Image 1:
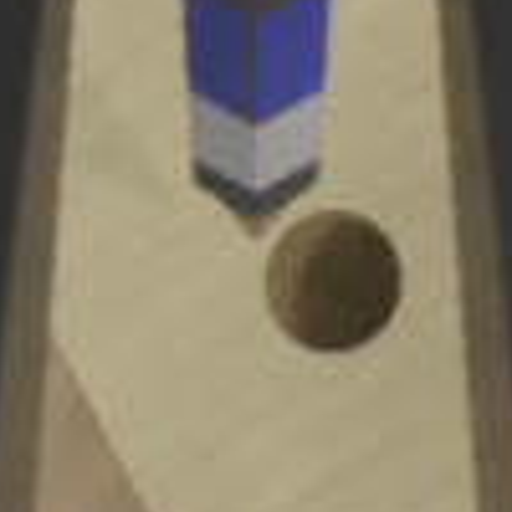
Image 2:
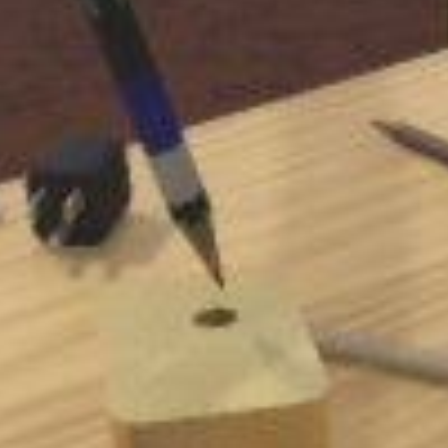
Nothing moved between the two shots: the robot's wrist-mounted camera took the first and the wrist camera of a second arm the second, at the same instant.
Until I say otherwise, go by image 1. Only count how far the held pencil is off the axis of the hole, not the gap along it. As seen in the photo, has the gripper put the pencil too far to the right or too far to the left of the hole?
It has put it too far to the left.
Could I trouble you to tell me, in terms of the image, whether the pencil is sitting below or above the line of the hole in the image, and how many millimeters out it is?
Above, 2.3 mm
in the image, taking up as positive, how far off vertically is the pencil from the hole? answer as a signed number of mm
+2.3 mm
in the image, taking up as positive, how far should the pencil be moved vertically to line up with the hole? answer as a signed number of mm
-2.3 mm
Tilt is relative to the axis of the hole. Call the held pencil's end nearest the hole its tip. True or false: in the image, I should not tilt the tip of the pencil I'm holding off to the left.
True
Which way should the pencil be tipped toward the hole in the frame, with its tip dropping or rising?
rising
